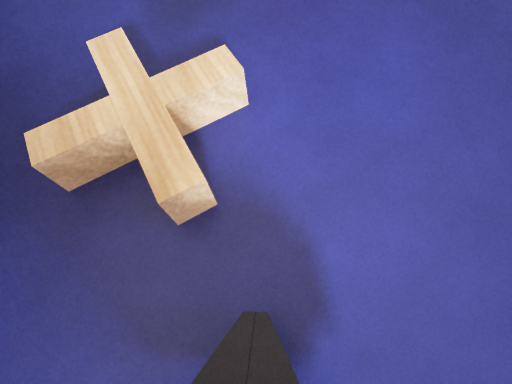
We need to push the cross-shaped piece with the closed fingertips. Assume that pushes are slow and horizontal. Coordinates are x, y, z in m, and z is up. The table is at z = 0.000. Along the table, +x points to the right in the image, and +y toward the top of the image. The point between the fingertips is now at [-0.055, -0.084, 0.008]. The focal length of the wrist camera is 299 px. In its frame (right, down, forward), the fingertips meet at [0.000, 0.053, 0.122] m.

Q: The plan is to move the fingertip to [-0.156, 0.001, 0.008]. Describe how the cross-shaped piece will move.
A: It slides, and turns clockwise by about 15° (seen from above).

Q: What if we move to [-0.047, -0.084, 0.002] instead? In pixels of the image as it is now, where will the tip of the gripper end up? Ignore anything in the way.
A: [275, 322]
